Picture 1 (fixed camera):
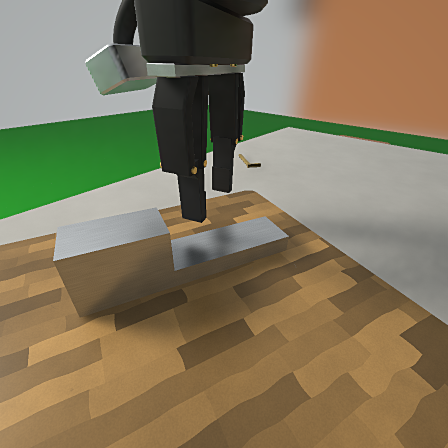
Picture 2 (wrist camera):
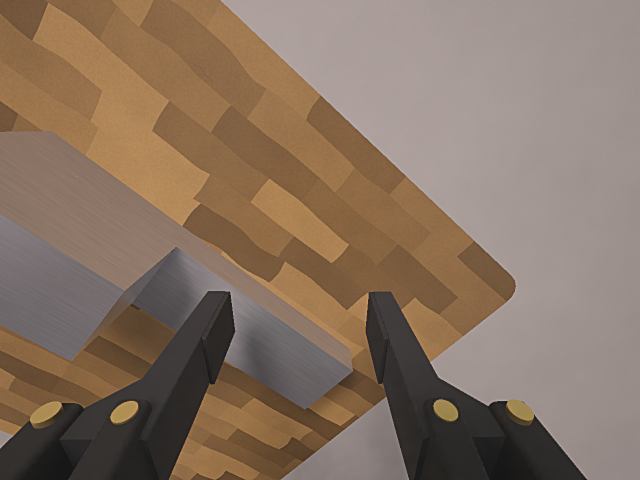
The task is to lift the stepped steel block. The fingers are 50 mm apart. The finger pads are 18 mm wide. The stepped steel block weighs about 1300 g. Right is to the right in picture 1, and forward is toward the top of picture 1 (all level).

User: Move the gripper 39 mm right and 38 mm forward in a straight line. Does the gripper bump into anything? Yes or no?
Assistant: No
